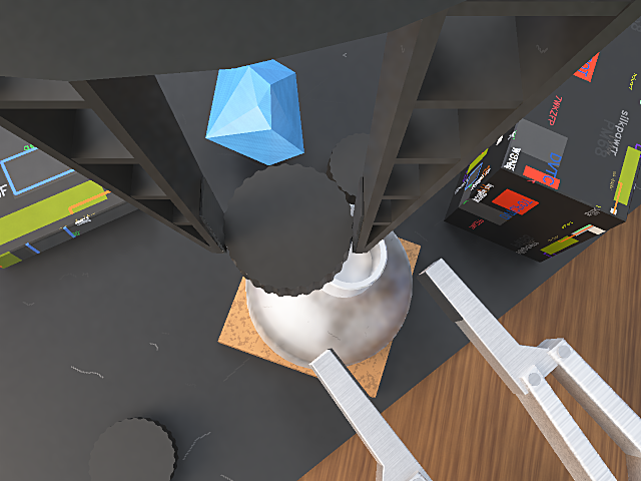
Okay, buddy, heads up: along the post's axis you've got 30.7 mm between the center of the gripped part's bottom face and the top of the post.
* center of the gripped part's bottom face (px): (290, 237)
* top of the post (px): (350, 252)
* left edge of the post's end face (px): (314, 251)
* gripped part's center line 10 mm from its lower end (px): (288, 226)
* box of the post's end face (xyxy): [314, 217, 385, 288]
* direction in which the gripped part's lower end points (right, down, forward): [0.00, 0.25, 0.97]
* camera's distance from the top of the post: 18.9 cm
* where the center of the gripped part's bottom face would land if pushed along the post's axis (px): (284, 262)
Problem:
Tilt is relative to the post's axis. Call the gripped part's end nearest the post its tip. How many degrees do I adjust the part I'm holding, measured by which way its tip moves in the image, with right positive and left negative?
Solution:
-7°
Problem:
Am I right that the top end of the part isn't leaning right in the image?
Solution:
Yes
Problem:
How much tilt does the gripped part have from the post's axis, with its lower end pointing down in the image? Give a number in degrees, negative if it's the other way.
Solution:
0
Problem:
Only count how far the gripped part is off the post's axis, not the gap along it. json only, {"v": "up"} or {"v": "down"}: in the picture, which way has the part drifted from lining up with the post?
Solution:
{"v": "down"}
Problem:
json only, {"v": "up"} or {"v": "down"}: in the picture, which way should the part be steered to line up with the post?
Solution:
{"v": "up"}
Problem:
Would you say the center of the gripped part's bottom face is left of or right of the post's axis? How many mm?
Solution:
left, 21.2 mm
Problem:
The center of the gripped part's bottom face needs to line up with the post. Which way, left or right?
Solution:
right
